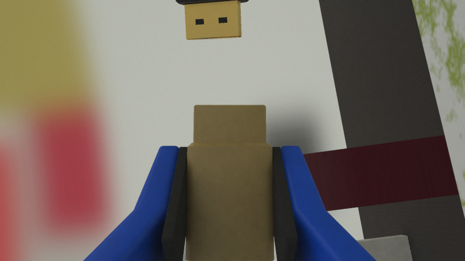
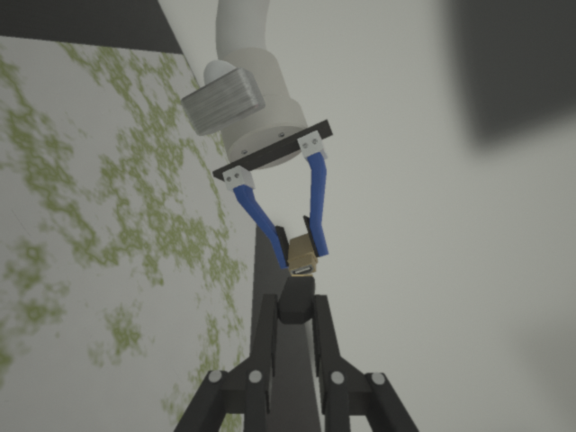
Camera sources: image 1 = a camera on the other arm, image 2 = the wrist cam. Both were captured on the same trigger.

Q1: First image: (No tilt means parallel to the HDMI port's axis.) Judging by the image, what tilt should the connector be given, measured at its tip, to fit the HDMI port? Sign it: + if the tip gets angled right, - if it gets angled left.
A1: -3°

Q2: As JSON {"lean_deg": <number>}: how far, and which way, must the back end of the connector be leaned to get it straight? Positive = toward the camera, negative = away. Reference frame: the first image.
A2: {"lean_deg": -19}

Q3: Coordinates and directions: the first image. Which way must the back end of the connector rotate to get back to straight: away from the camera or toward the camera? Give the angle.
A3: Away from the camera, 19°

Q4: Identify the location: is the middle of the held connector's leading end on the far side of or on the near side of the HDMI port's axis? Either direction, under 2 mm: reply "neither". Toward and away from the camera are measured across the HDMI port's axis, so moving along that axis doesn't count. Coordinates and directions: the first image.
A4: near side

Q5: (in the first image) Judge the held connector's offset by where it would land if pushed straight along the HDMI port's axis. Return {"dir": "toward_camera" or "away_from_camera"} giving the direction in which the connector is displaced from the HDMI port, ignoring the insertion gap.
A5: {"dir": "toward_camera"}

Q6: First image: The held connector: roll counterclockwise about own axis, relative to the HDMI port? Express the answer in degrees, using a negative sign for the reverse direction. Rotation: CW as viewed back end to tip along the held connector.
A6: -18

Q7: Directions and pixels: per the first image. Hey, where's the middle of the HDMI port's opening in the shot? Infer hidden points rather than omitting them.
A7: x=229, y=108

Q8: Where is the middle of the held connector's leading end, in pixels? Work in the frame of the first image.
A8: x=214, y=38

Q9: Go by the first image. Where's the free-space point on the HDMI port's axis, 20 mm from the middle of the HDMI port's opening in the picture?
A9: x=229, y=37

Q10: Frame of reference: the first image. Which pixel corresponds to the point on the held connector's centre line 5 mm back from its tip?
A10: x=214, y=18

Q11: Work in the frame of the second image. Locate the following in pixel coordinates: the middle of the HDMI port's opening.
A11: x=302, y=271

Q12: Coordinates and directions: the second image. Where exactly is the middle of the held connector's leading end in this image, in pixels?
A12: x=302, y=277

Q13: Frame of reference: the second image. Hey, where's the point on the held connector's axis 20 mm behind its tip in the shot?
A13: x=299, y=291

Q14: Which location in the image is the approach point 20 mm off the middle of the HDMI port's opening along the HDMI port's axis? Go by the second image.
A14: x=302, y=291

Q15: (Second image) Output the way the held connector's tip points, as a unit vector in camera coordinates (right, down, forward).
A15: [0.16, -0.19, 0.97]

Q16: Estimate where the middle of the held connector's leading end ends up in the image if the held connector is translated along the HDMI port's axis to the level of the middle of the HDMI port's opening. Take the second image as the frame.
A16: x=303, y=261

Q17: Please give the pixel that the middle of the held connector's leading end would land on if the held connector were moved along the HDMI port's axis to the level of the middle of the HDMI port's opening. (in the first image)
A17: x=214, y=101
